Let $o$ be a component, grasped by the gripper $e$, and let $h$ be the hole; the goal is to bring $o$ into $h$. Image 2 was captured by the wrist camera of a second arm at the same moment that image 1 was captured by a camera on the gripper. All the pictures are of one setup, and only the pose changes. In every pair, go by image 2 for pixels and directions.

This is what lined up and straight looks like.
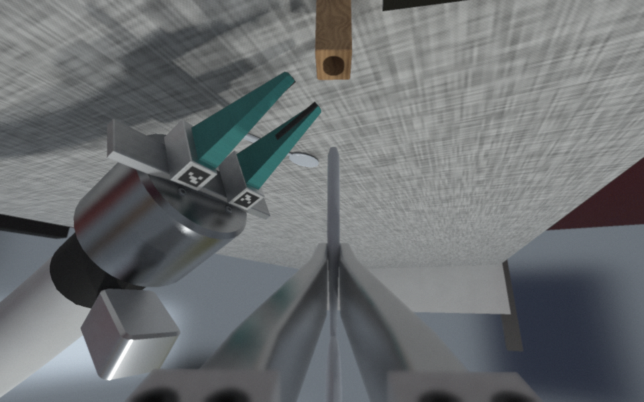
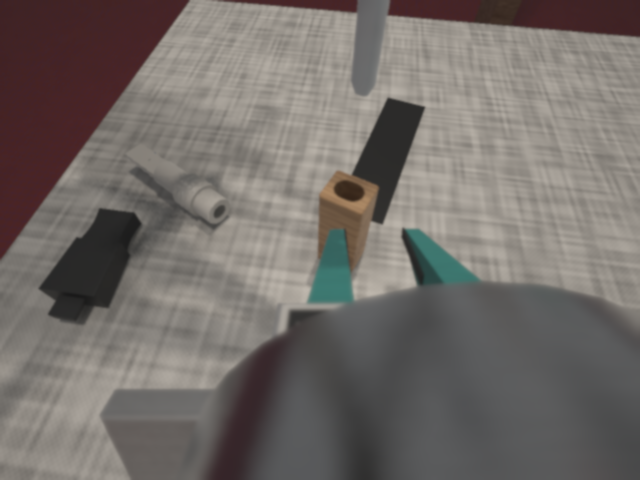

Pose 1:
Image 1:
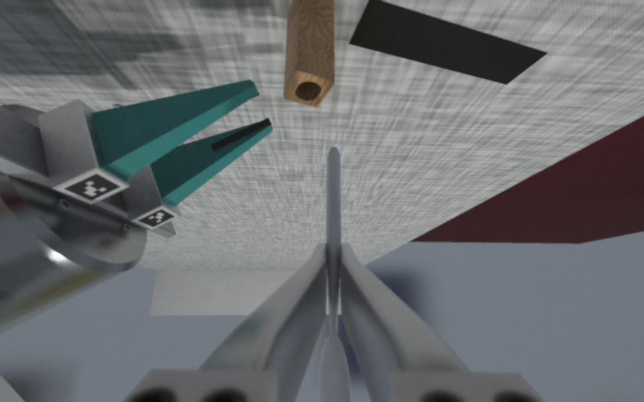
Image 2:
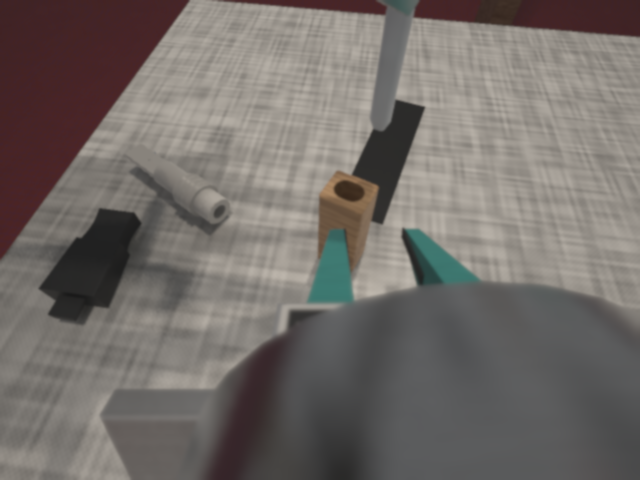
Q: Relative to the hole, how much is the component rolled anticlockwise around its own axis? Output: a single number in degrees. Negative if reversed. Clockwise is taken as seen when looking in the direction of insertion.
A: 3

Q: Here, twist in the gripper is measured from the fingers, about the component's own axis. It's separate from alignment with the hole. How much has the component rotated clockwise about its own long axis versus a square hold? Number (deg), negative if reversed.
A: 23

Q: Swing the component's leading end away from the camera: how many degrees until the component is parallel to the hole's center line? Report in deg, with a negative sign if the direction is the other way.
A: 0
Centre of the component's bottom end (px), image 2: (378, 127)
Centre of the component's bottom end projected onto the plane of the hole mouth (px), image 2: (369, 172)
